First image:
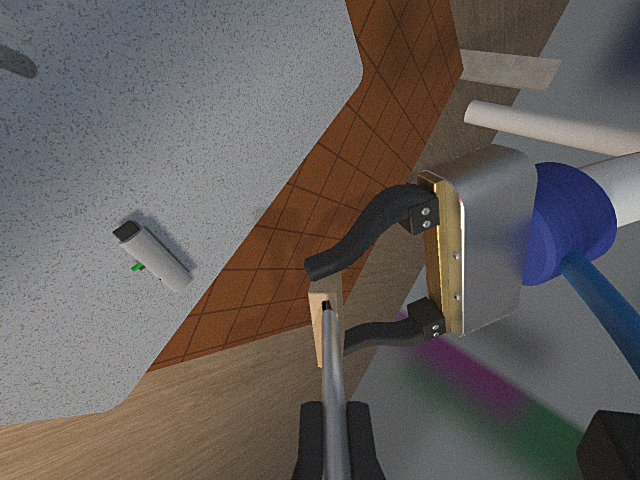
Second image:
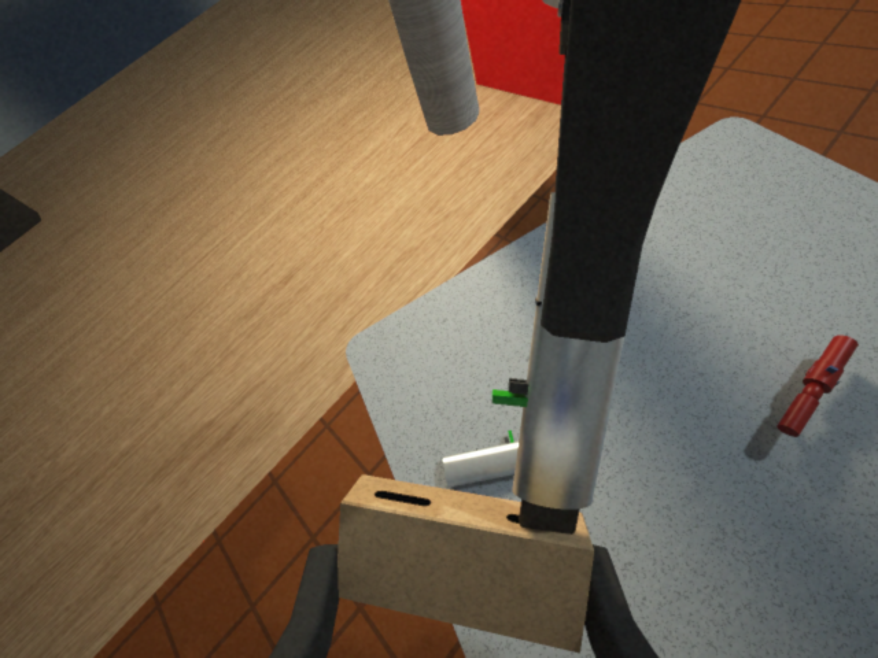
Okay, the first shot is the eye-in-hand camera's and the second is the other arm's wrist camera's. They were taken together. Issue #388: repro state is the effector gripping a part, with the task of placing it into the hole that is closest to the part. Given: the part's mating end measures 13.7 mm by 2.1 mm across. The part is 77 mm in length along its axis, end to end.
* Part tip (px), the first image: x=329, y=309
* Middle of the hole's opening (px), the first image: x=326, y=311
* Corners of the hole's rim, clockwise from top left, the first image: x=321, y=300, x=328, y=300, x=330, y=321, x=323, y=321
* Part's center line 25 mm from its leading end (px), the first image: x=331, y=349
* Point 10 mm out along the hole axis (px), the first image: x=323, y=325
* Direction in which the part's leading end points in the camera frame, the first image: [0.00, -0.50, 0.86]
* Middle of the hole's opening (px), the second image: x=537, y=522
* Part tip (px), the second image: x=546, y=527
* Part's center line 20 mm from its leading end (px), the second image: x=558, y=456
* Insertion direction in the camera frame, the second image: [-0.08, 0.99, 0.12]
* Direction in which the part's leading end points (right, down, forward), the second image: [-0.06, 0.96, 0.27]
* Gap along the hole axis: 0.000 m
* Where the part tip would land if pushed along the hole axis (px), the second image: x=546, y=529
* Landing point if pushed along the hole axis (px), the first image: x=329, y=308

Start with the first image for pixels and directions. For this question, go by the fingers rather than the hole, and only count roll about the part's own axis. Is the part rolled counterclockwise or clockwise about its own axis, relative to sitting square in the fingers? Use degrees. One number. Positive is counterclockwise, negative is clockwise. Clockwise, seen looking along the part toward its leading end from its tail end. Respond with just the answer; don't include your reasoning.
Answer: 9

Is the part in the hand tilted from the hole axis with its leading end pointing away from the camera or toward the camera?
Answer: Away

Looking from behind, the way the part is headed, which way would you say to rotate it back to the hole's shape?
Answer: Clockwise.

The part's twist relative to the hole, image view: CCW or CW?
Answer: CCW

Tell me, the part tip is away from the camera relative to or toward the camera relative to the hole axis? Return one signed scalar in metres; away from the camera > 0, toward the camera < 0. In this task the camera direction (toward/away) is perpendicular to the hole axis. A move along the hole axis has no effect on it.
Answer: -0.002

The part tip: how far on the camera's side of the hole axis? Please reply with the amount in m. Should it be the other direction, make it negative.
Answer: 0.002

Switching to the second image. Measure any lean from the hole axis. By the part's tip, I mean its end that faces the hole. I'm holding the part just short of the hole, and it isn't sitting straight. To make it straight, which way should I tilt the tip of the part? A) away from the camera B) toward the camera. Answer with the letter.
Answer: B

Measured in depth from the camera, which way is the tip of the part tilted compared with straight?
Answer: Away from the camera
